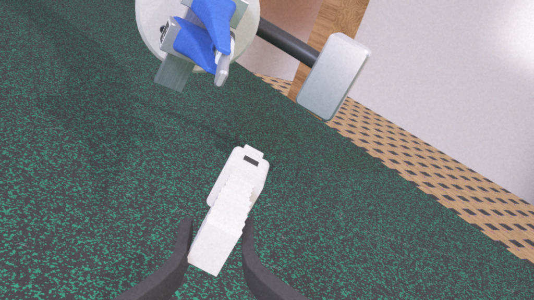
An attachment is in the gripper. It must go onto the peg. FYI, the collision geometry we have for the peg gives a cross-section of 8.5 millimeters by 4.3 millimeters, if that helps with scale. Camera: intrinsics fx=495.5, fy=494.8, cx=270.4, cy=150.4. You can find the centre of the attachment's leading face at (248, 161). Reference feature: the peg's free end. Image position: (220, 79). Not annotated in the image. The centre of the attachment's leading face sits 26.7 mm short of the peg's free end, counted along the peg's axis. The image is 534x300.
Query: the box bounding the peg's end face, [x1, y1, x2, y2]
[216, 73, 225, 86]

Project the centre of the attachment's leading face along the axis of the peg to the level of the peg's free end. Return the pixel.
(247, 135)

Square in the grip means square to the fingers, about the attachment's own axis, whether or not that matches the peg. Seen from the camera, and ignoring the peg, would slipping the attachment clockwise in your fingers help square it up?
No

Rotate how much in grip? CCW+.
+27.1°

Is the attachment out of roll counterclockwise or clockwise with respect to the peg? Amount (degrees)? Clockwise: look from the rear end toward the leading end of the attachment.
Counterclockwise, 0.8 deg

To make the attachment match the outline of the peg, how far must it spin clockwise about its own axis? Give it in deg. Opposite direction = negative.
0.8

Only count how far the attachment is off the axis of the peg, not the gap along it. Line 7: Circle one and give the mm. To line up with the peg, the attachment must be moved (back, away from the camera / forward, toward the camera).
Forward, toward the camera, 25 mm

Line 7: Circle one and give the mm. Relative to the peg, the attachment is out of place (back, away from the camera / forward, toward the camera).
Back, away from the camera, 25 mm

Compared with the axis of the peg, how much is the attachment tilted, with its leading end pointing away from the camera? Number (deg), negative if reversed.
4.9
